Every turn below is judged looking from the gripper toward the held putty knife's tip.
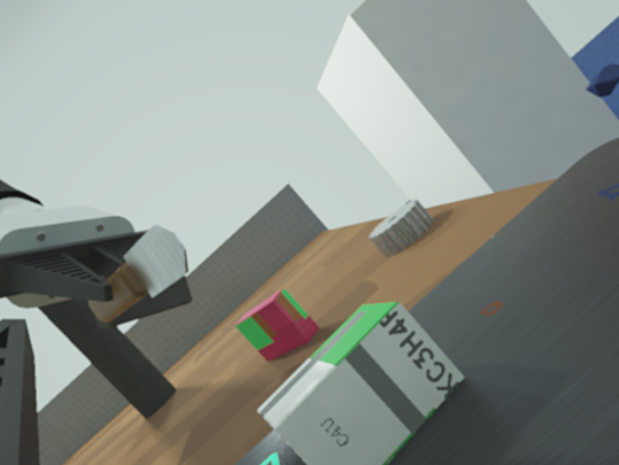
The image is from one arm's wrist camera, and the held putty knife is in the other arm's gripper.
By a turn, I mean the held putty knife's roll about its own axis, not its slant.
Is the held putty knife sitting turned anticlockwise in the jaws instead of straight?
no
